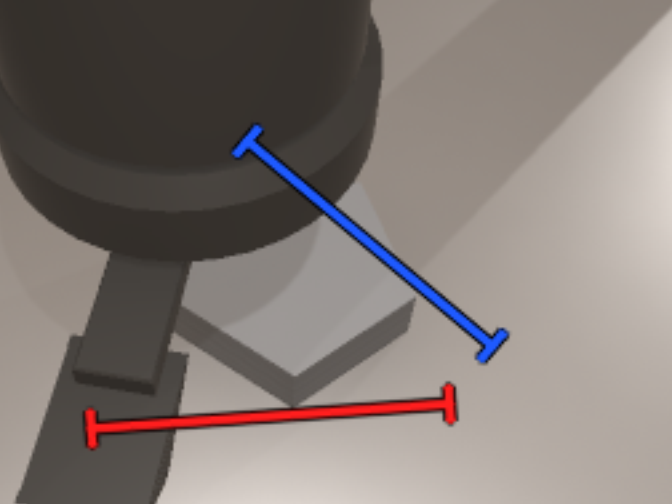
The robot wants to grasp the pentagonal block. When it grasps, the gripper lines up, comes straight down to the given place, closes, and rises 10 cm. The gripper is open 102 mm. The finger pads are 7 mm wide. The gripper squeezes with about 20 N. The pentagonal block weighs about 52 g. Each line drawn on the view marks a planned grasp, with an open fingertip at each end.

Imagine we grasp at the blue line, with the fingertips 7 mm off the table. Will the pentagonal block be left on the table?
Yes.
